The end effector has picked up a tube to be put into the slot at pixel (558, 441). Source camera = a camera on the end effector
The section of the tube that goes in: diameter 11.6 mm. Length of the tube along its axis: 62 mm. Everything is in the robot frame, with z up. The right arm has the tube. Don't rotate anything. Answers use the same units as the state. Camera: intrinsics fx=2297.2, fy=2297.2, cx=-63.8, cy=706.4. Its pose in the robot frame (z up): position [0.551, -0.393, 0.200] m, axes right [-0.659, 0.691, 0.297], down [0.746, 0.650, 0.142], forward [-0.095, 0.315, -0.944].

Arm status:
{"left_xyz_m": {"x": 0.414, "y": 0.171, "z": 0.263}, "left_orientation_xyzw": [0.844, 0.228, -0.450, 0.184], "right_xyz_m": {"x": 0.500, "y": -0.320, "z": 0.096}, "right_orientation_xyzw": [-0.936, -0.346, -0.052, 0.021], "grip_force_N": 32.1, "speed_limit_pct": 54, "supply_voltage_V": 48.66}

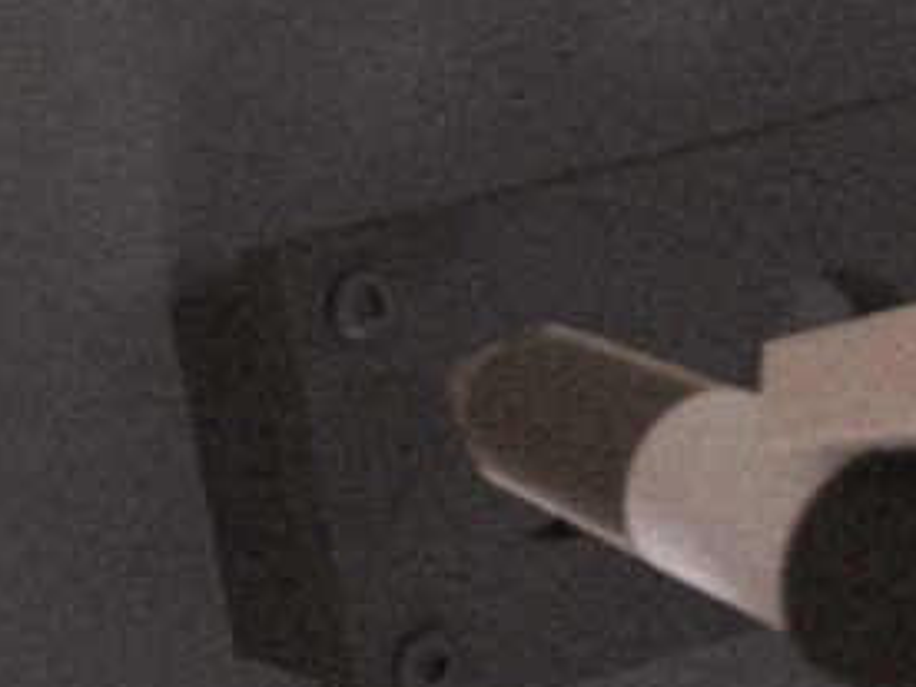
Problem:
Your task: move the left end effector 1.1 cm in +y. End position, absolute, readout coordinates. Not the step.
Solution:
{"x": 0.414, "y": 0.182, "z": 0.263}
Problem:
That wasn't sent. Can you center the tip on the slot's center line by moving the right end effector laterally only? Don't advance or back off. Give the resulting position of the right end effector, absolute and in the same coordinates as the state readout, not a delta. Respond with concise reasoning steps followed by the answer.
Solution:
Now at {"x": 0.500, "y": -0.320, "z": 0.096}
Move by {"x": -0.005, "y": 0.012, "z": 0.000}
x: 0.500 - 0.005 = 0.495
y: -0.320 + 0.012 = -0.308
z: 0.096 + 0.000 = 0.096
Answer: {"x": 0.495, "y": -0.308, "z": 0.096}
